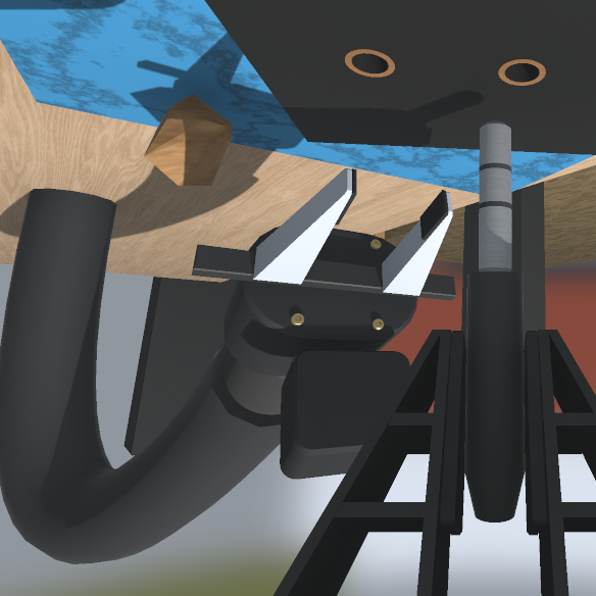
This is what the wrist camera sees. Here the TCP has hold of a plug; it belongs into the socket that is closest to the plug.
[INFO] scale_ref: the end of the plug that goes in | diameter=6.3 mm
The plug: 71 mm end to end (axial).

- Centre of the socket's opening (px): (522, 72)
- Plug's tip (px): (495, 125)
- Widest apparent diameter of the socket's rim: 35 px
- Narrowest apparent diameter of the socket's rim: 19 px

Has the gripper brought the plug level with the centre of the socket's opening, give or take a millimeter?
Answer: No
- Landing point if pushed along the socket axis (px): (495, 88)
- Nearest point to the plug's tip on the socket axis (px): (522, 112)

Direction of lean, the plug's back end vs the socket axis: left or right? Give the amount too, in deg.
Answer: 1 degree right

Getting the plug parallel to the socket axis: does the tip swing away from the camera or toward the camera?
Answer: Away

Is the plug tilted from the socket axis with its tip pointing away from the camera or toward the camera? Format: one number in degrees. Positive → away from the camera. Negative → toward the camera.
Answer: -2

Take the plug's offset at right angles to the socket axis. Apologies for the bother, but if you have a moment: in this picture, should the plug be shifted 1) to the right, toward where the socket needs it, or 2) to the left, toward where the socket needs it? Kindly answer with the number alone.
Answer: 1

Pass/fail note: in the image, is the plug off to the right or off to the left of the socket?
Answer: Off to the left

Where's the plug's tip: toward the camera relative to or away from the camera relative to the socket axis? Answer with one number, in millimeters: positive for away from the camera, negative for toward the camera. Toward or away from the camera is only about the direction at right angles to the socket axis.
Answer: 5.8

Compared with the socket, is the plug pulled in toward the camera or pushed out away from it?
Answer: Pushed out
